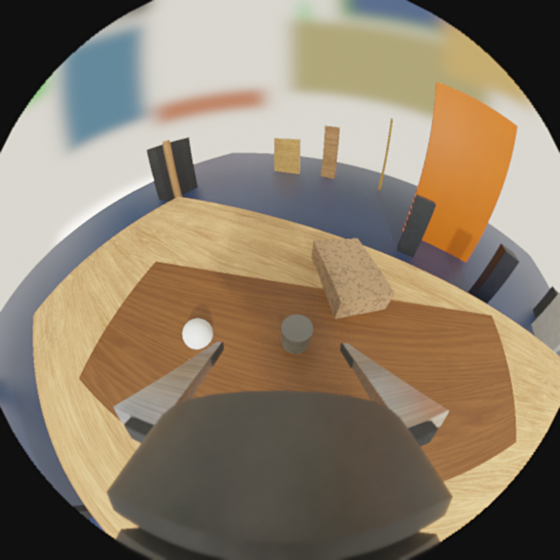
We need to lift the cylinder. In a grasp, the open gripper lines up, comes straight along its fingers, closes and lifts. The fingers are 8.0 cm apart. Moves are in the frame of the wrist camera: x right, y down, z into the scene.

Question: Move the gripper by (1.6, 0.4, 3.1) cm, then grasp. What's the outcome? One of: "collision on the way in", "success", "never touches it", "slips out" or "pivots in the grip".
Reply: success
